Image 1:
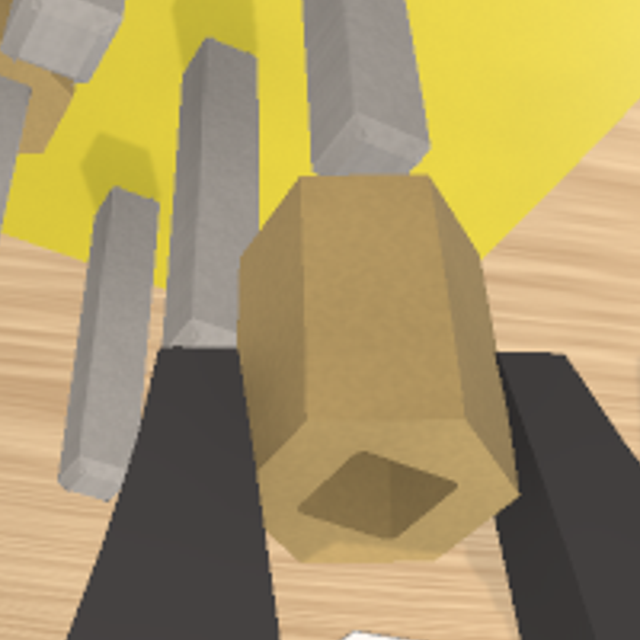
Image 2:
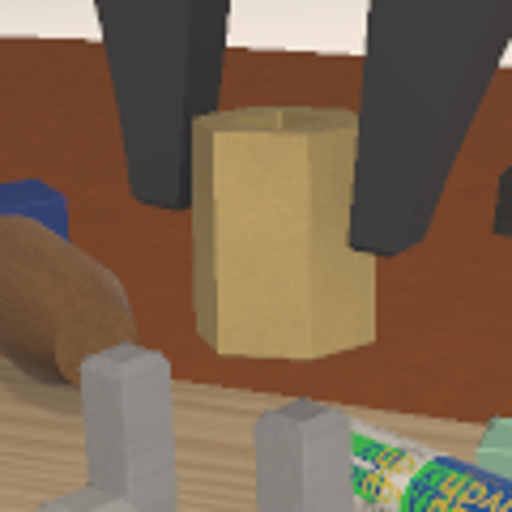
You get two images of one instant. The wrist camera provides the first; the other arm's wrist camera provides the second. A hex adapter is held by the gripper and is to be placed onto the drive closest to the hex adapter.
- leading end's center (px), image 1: (360, 254)
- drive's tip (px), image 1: (372, 169)
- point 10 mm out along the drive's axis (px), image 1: (378, 242)
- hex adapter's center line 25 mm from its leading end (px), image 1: (374, 464)
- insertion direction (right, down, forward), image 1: [0.11, -0.75, 0.65]
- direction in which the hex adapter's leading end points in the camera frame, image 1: [0.12, -0.69, 0.71]
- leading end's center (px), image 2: (284, 337)
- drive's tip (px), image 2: (302, 410)
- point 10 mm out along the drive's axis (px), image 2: (300, 337)
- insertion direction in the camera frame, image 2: [0.07, 0.89, 0.45]
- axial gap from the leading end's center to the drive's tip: 10.4 mm
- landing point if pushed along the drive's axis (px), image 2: (286, 412)
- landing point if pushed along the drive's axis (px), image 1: (354, 179)
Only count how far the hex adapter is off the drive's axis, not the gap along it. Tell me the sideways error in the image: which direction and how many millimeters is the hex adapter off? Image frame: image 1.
Left, 1.9 mm
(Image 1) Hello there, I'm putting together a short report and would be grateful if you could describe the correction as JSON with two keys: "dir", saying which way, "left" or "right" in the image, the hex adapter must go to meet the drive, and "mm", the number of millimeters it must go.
{"dir": "right", "mm": 1.9}
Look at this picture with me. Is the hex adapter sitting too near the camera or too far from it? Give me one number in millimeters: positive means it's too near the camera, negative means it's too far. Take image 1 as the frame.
-1.1 mm
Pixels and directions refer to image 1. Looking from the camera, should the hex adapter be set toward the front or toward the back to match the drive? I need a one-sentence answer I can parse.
It should be set toward the front.
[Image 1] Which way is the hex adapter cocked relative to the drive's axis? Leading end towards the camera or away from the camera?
away
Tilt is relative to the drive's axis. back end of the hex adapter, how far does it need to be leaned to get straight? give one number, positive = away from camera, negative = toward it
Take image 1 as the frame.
+5°
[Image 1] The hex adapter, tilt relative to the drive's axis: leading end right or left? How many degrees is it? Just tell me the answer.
left, 1°
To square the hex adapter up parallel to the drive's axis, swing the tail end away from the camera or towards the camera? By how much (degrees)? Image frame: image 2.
towards, 5°
